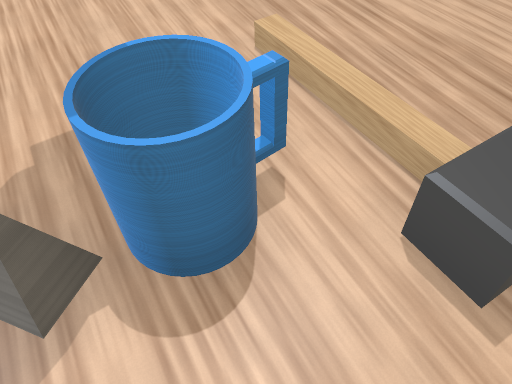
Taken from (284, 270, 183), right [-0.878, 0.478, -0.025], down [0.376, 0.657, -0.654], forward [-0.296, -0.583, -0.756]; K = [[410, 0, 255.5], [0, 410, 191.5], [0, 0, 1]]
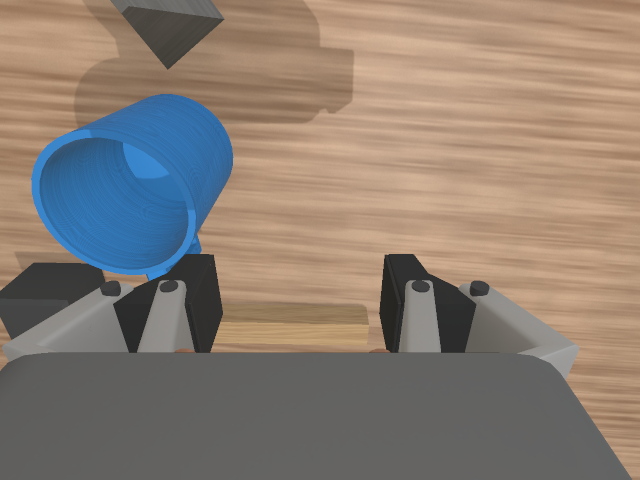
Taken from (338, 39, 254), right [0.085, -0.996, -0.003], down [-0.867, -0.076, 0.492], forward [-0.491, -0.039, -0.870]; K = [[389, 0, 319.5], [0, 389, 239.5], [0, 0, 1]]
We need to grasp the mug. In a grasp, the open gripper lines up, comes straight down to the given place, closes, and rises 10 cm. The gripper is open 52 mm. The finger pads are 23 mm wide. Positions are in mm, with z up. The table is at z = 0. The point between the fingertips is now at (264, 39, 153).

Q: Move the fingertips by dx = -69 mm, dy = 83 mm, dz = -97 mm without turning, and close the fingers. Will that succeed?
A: Yes.

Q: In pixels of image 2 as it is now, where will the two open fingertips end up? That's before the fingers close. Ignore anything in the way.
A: (123, 272) and (208, 272)

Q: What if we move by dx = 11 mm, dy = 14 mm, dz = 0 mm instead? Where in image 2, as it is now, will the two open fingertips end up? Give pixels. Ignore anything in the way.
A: (169, 252) and (340, 252)

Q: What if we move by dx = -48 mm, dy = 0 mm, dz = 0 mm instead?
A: (224, 388) and (360, 388)
